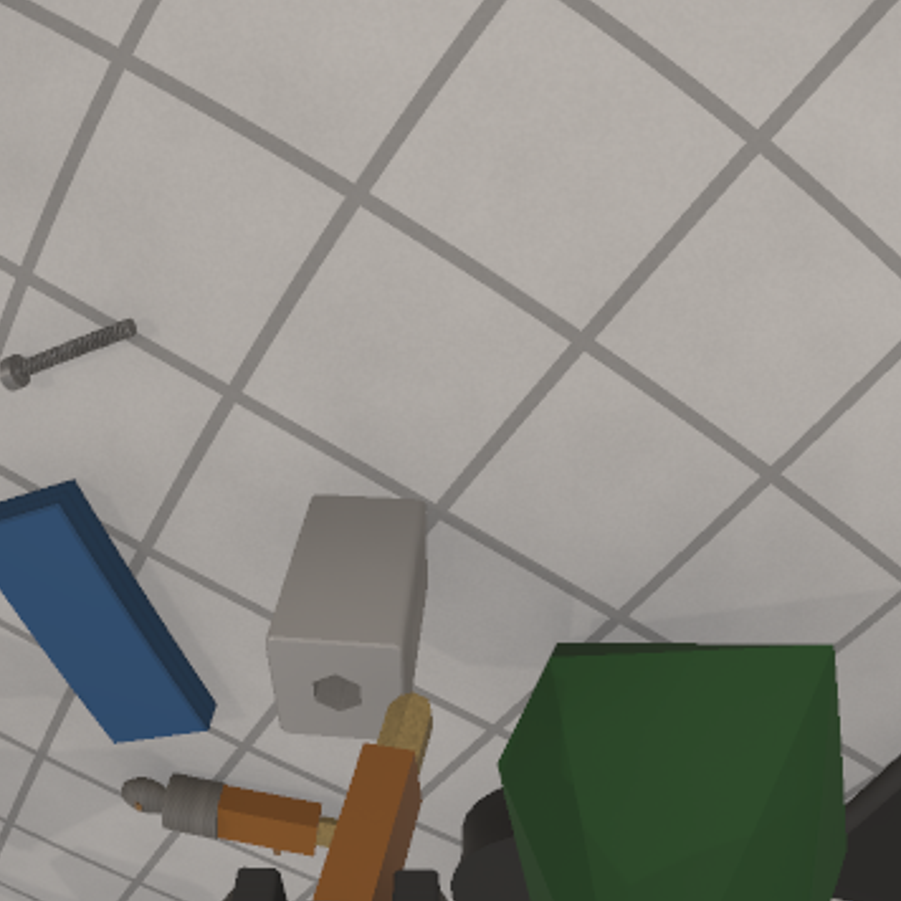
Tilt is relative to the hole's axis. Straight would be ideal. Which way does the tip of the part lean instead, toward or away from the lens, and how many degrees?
Toward the lens, 7°

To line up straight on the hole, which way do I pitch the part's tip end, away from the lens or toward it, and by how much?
Away from the lens, 7°

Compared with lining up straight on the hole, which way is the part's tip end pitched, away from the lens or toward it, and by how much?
Toward the lens, 7°

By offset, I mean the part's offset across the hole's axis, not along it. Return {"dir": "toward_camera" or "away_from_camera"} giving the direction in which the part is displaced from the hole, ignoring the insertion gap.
{"dir": "toward_camera"}

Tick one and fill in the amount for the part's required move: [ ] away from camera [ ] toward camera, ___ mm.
Away from camera, 5.8 mm

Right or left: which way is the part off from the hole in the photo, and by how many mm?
Right, 11.2 mm

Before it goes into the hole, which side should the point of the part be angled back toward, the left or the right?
It should be angled back toward the left.

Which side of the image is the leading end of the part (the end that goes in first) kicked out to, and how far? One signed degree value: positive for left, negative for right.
-7°

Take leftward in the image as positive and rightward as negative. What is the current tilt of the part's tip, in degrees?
-7°
